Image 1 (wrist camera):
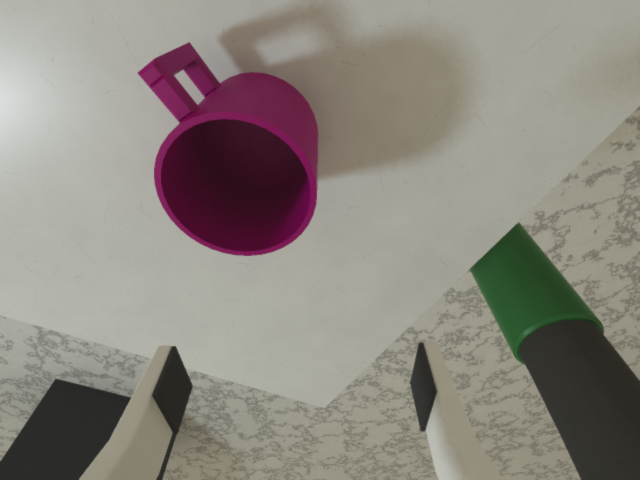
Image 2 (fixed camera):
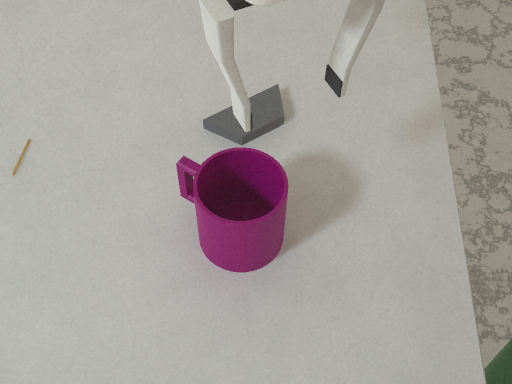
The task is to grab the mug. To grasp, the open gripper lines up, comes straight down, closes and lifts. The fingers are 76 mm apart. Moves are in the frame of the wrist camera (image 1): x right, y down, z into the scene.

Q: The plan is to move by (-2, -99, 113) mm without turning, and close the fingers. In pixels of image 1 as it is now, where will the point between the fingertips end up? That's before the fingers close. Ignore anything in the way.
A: (306, 151)

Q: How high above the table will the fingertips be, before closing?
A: 37 mm

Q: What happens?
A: It's held firmly, and lifts cleanly.

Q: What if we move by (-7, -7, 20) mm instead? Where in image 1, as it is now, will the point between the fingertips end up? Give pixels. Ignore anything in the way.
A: (283, 328)

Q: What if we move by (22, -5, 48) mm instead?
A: (351, 317)
